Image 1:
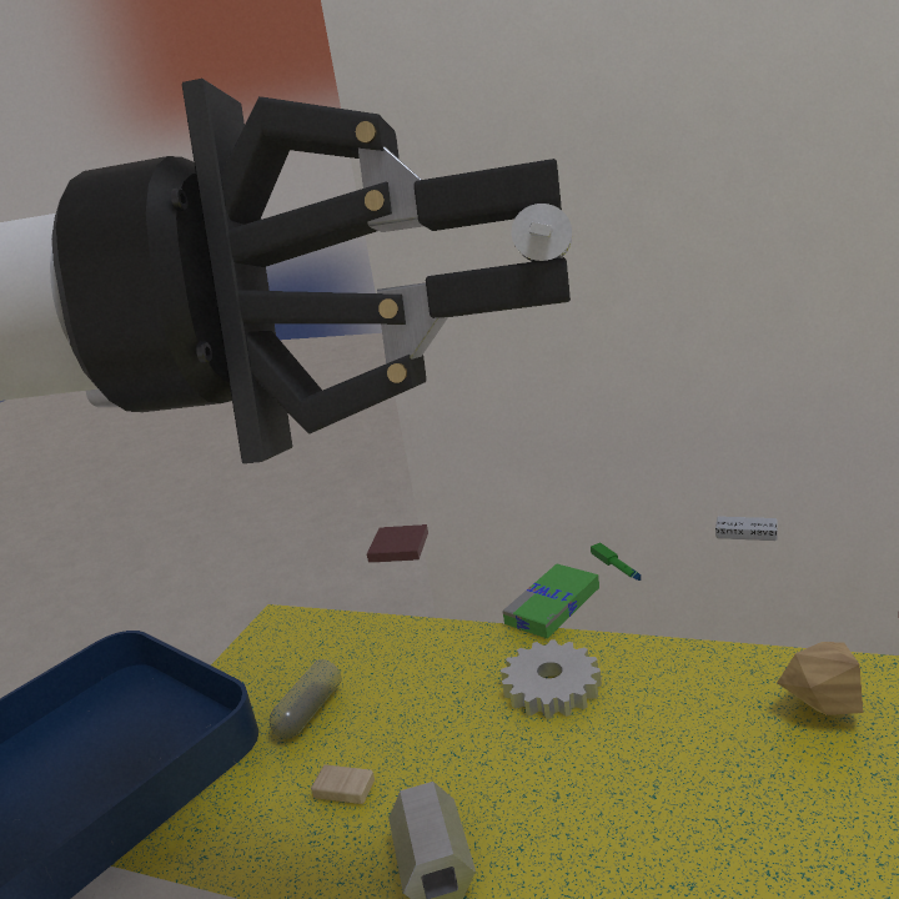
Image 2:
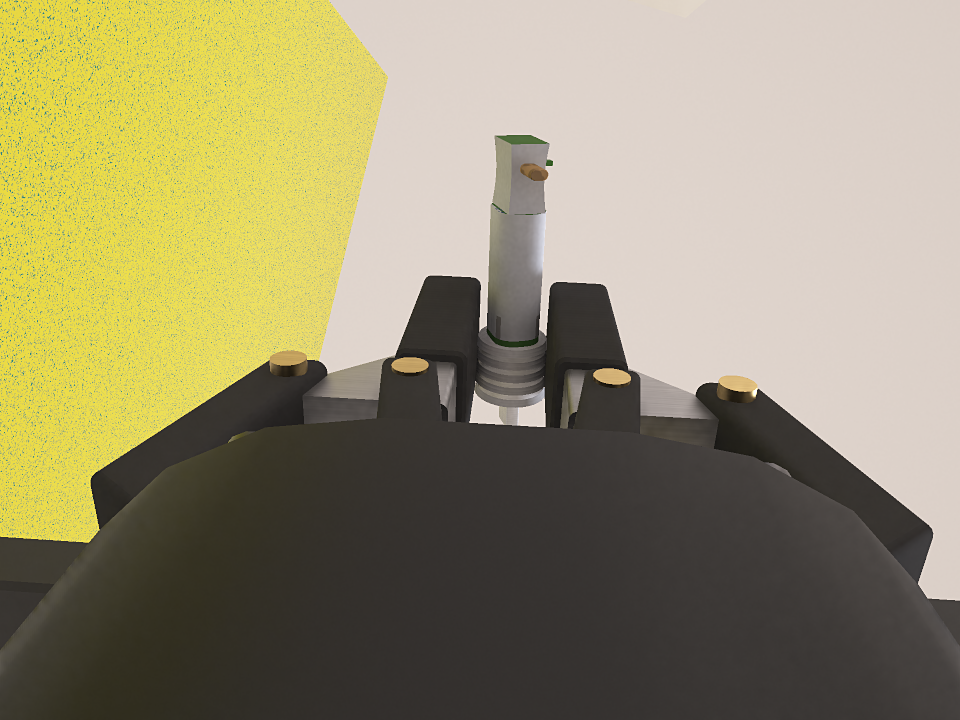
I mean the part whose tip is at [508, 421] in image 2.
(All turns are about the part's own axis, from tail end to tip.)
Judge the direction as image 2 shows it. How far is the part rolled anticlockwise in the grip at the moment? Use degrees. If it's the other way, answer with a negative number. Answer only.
+19
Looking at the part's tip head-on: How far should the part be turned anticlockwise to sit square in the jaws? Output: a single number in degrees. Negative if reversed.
+19
